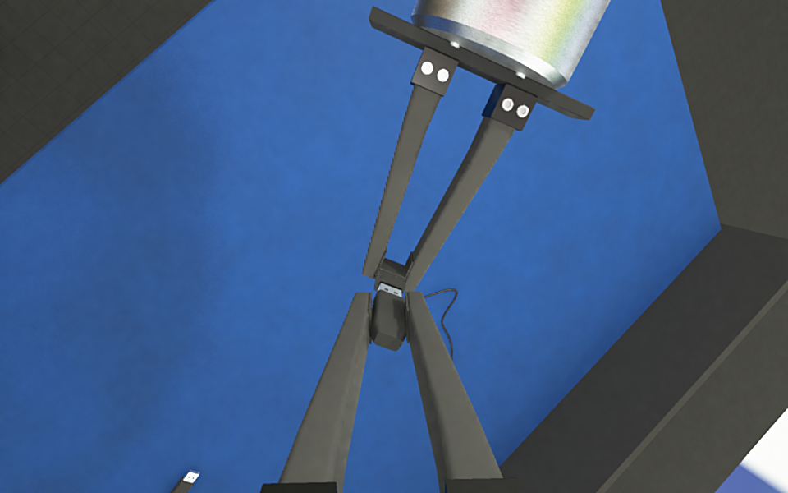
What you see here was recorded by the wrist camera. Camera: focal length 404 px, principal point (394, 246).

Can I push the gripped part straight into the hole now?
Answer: Yes. It's lined up and straight, so push it straight in.
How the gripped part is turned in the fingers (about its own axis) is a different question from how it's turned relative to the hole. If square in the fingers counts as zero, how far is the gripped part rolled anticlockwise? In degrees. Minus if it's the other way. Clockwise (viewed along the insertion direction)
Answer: -22.7
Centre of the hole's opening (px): (389, 289)
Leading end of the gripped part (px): (389, 290)
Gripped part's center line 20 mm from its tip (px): (389, 307)
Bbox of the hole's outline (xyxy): [376, 280, 402, 296]
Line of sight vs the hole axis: 25.1°
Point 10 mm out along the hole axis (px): (389, 297)
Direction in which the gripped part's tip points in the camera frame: [0.00, -0.33, 0.95]
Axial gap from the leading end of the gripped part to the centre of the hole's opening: 2 mm
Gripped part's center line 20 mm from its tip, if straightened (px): (389, 307)
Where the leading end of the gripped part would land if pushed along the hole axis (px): (389, 288)
